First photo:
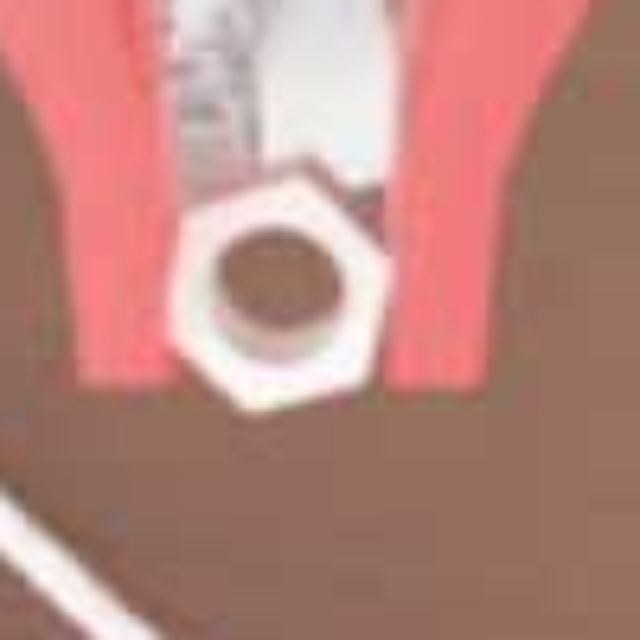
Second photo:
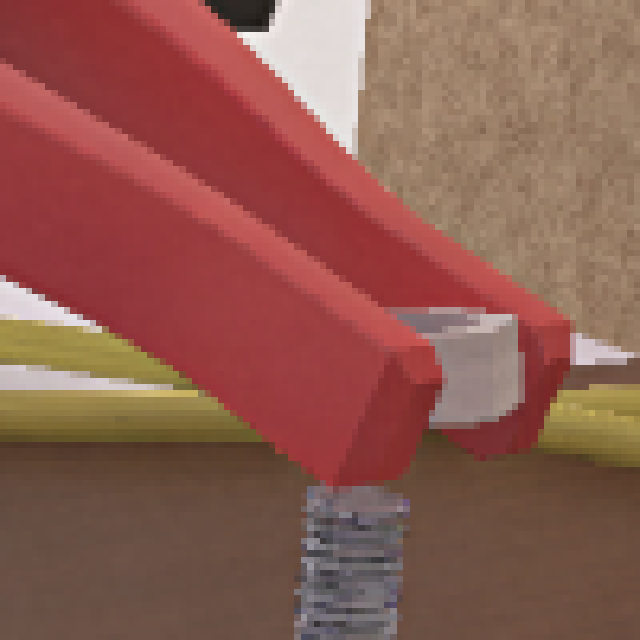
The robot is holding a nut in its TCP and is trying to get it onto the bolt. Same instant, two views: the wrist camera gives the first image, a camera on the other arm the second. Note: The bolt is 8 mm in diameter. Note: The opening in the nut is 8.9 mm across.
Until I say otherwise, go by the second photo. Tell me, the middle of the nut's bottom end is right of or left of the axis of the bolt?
right

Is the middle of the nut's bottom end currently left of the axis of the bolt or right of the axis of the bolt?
right

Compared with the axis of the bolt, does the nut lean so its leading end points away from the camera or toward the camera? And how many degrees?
toward, 1°

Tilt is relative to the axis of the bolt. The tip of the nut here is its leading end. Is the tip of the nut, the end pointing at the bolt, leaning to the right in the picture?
Yes

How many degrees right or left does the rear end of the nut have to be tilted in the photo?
9° right.

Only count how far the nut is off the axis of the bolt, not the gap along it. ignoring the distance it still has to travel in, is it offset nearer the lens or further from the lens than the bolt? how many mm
further from the lens, 3 mm
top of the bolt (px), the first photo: (201, 187)
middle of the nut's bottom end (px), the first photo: (283, 263)
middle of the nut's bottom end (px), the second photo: (428, 411)
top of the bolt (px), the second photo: (356, 496)
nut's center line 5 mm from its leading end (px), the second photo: (424, 346)
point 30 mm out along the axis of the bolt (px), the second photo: (391, 105)
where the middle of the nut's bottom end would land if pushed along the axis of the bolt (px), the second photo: (420, 494)
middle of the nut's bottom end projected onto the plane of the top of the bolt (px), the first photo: (283, 219)

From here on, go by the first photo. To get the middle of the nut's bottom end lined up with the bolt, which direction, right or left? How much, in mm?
left, 5 mm

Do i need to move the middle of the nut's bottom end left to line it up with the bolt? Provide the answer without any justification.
yes

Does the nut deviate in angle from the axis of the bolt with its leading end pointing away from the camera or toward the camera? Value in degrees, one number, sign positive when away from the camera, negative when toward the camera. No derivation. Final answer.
8

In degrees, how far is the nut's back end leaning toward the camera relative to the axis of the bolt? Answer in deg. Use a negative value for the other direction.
8
